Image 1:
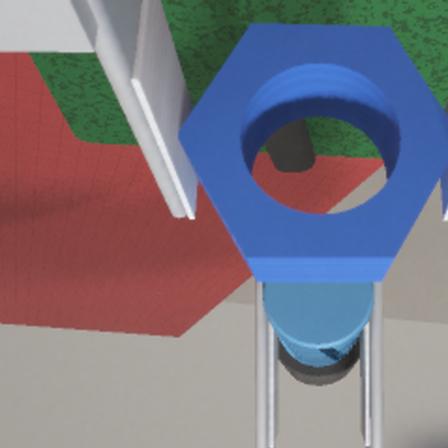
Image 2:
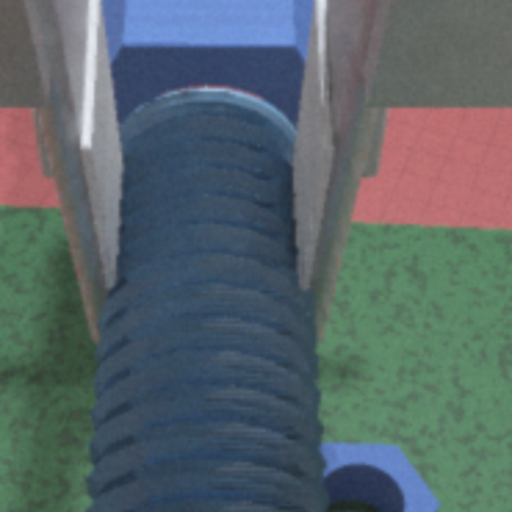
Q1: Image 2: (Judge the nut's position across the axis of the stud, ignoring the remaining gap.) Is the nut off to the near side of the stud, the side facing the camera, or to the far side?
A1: far
